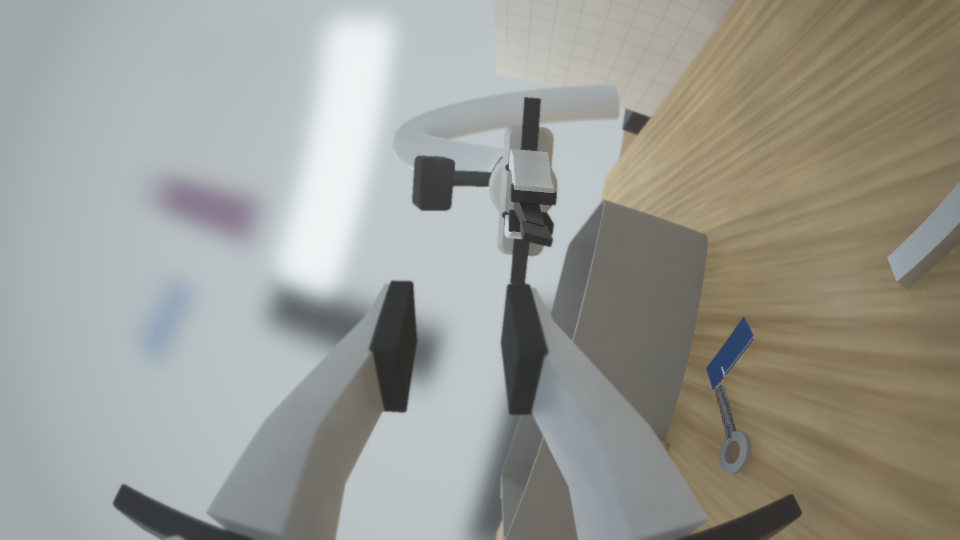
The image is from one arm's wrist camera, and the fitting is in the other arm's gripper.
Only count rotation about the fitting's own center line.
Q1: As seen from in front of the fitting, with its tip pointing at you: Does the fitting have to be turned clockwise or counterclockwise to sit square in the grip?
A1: counterclockwise
